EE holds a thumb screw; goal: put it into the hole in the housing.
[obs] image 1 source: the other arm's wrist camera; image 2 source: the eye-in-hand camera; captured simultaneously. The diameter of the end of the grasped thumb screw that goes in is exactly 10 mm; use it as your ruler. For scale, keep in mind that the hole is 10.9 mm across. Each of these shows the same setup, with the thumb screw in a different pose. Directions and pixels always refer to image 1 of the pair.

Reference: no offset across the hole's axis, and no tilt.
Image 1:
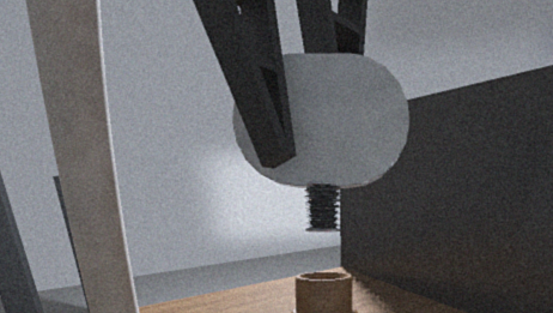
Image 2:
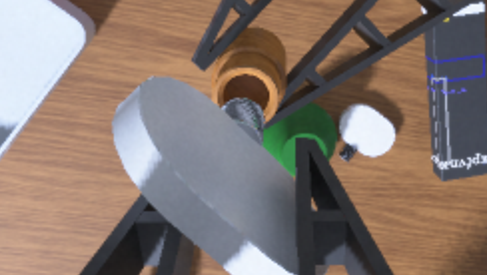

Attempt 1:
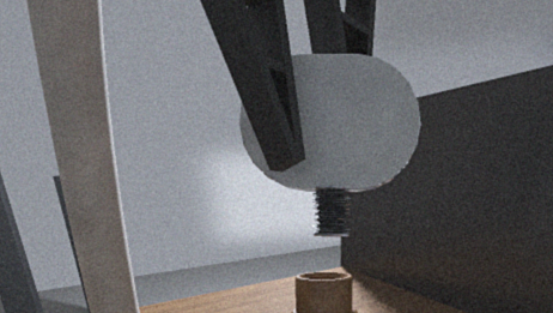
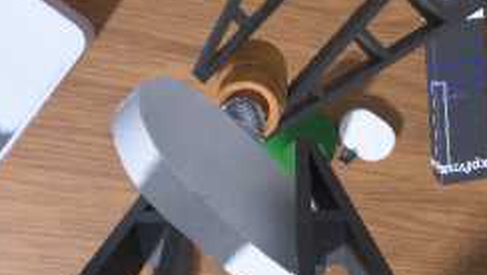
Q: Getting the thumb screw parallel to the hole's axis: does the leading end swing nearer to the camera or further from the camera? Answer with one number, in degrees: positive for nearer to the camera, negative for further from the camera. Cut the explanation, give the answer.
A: 0
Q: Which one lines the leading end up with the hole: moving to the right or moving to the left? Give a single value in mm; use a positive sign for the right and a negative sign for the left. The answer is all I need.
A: -2.2
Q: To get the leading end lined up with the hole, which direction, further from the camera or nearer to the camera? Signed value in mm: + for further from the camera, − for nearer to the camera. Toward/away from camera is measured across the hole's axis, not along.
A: 2.2
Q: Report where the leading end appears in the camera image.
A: (331,235)
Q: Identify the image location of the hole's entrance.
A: (323,275)
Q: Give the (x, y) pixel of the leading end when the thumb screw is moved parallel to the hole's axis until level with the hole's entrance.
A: (331,276)

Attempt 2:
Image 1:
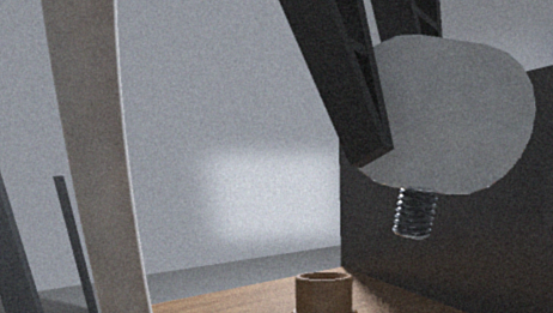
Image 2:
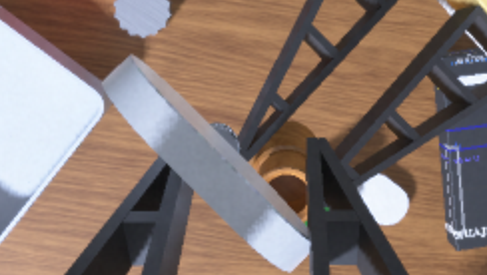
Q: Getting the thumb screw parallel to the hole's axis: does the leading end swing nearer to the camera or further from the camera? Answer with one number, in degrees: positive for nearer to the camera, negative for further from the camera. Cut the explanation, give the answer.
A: 15
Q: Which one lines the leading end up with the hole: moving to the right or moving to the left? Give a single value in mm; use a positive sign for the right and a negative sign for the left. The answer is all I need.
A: -23.1
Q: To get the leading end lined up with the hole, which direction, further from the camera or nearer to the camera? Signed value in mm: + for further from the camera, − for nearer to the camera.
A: 0.2
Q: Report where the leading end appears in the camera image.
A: (410,233)
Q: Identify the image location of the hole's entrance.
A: (323,275)
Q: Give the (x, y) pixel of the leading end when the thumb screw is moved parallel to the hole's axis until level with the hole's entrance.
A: (409,276)
